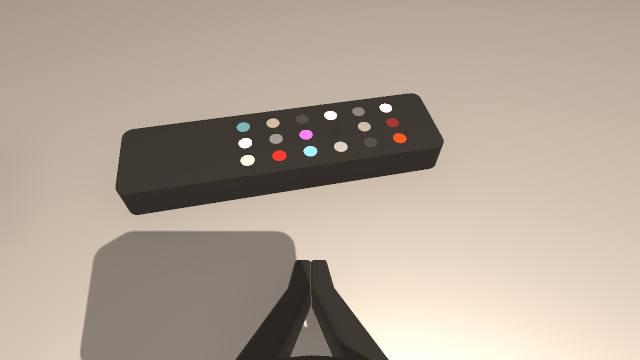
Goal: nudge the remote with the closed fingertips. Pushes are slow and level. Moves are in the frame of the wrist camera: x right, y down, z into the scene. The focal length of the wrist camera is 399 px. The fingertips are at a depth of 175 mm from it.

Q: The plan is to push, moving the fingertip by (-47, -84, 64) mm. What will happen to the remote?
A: It slides, and turns clockwise by about 40° (seen from above).
